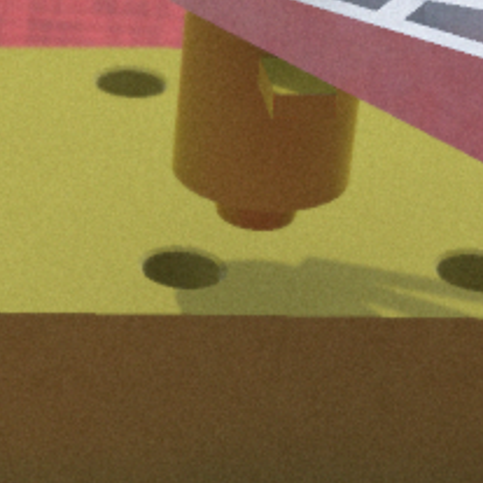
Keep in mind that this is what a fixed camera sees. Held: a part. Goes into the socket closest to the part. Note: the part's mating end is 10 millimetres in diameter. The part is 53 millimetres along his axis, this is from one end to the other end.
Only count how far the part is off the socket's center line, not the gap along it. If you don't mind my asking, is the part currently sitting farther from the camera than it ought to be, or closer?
closer
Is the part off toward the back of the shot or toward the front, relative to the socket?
Toward the front
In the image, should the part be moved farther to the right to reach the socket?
No
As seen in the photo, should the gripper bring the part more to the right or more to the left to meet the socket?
It should bring it more to the left.
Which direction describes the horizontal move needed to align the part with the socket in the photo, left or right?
Left
